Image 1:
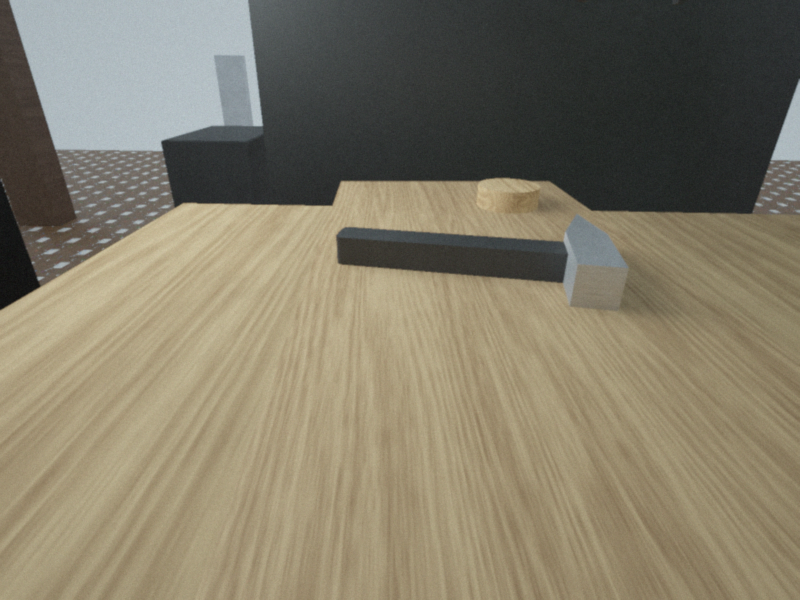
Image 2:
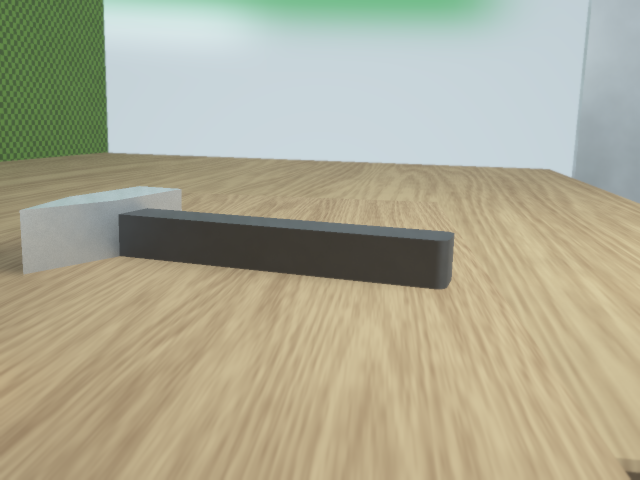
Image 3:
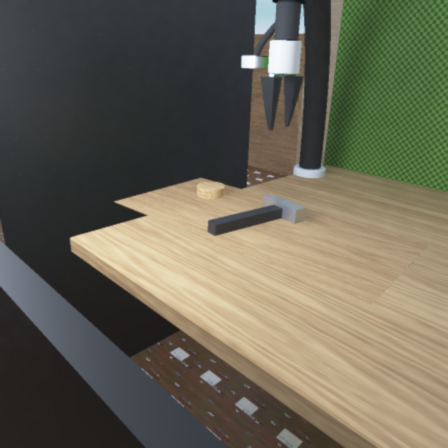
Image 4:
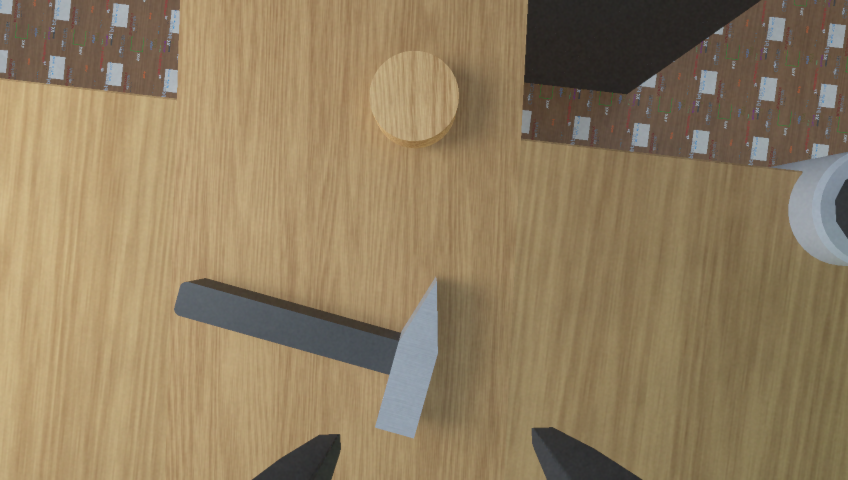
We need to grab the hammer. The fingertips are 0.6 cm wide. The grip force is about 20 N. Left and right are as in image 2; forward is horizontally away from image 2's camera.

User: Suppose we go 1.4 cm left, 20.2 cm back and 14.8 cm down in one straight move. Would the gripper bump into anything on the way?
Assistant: No.
